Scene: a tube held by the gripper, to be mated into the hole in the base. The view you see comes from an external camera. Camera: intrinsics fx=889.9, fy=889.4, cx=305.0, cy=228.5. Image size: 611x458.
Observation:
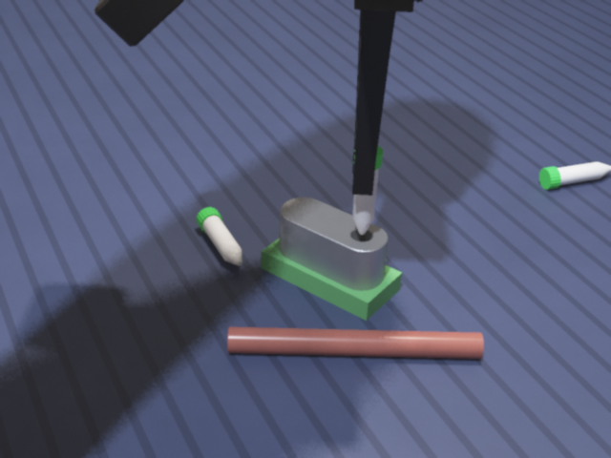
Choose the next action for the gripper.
It's lined up and straight, so slide it straight in.
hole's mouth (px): (361,234)
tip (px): (361,233)
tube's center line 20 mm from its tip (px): (364,202)
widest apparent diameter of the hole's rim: 22 px
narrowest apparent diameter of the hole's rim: 13 px
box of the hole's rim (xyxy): [350, 228, 372, 241]
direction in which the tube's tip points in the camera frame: [-0.03, 0.82, 0.57]
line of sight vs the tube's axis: 55°
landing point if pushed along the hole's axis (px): (361,234)
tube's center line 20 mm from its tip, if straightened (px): (364,202)
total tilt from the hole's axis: 0°
